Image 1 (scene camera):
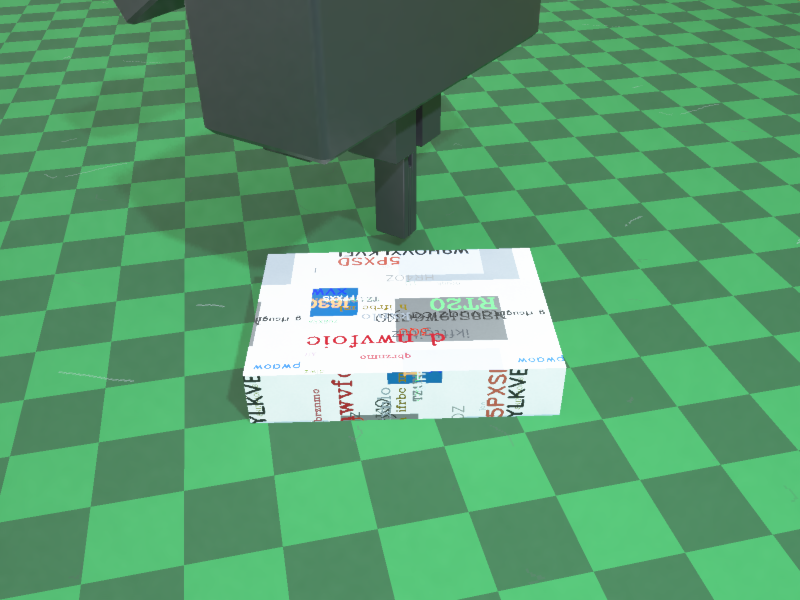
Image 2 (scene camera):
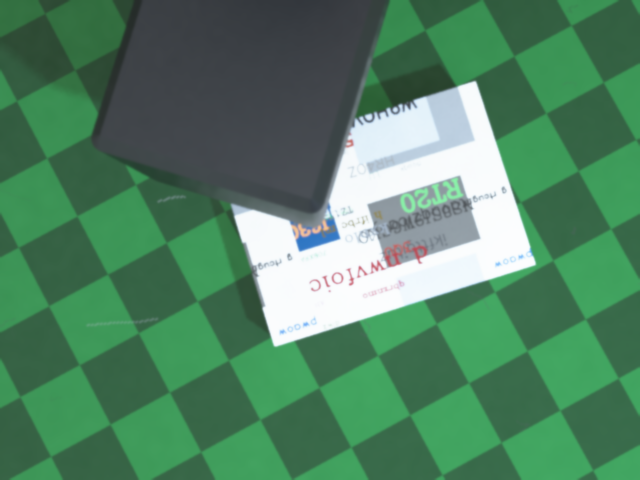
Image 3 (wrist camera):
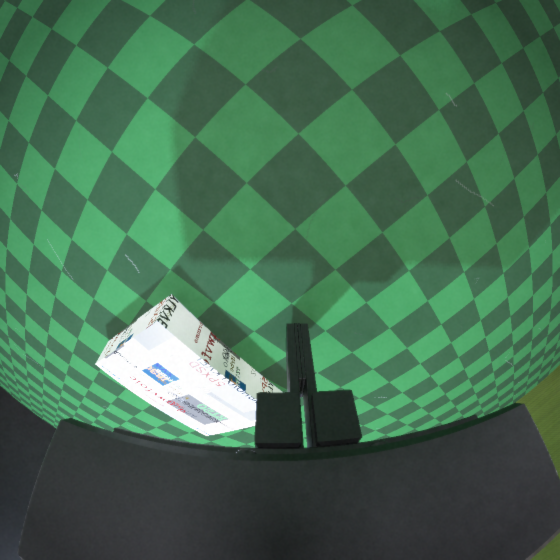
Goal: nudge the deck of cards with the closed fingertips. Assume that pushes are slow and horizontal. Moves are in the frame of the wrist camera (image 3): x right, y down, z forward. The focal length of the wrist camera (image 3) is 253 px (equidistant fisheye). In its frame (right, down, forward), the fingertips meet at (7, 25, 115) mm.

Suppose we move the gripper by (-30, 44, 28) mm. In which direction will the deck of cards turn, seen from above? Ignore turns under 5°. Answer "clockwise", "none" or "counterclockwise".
clockwise

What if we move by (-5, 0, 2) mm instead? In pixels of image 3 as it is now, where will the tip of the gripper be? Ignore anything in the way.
(285, 332)

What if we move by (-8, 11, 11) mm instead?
(278, 350)
